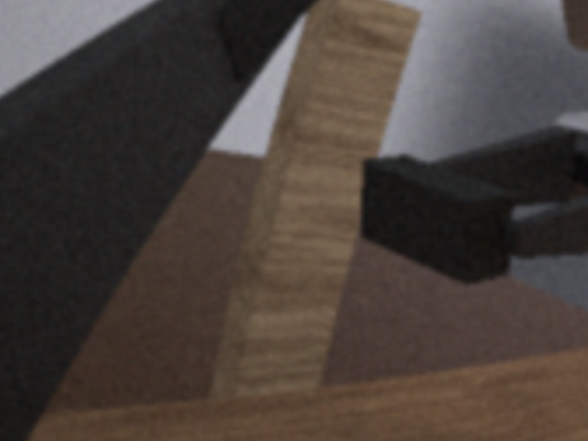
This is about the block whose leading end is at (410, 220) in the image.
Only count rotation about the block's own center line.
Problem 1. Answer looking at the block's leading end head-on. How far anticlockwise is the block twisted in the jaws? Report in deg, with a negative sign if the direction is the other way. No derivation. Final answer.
0.0
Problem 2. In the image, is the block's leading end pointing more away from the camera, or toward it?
Toward
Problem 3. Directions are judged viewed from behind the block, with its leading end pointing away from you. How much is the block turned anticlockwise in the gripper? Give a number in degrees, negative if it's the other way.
0.0
